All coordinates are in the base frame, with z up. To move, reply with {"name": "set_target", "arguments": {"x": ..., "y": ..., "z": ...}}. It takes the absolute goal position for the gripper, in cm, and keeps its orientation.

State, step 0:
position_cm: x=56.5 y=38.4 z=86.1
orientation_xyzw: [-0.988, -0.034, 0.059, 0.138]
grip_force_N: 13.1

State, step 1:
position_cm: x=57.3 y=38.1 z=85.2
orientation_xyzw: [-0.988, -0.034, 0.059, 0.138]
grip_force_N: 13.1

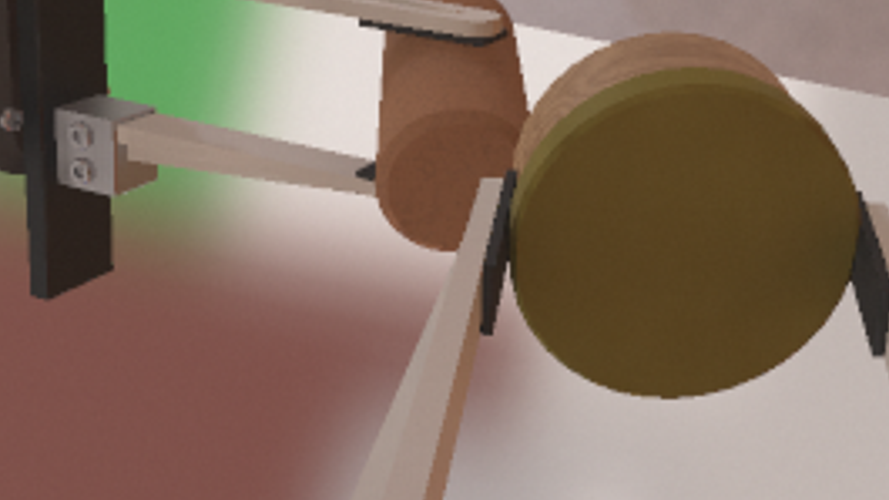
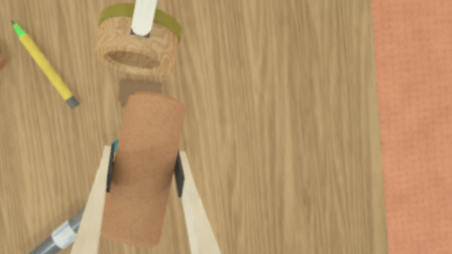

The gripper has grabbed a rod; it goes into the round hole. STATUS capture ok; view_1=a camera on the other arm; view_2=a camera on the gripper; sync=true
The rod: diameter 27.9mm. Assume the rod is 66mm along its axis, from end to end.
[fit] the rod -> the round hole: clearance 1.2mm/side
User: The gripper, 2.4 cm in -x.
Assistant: {"name": "set_target", "arguments": {"x": 54.9, "y": 38.1, "z": 85.2}}

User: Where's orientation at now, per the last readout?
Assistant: [-0.988, -0.034, 0.059, 0.138]

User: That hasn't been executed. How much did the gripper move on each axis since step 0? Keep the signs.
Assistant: x=0.8 y=-0.3 z=-0.9
